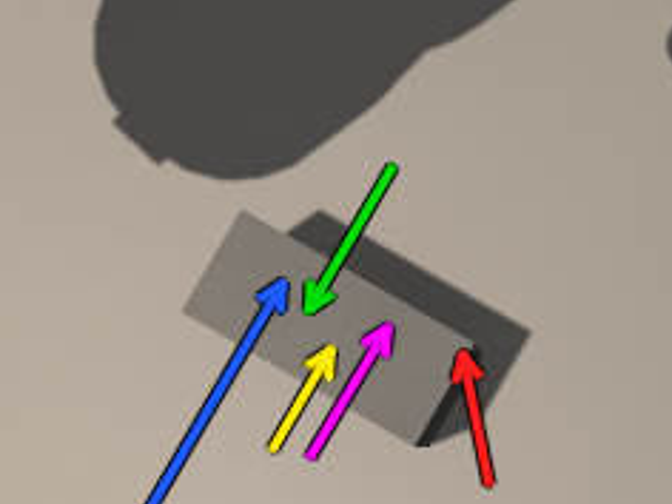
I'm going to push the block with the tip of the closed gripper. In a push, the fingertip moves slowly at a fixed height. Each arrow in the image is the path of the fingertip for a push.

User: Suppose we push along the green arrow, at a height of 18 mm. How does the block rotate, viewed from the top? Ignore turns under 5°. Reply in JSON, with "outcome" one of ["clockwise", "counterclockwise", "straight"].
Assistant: {"outcome": "counterclockwise"}
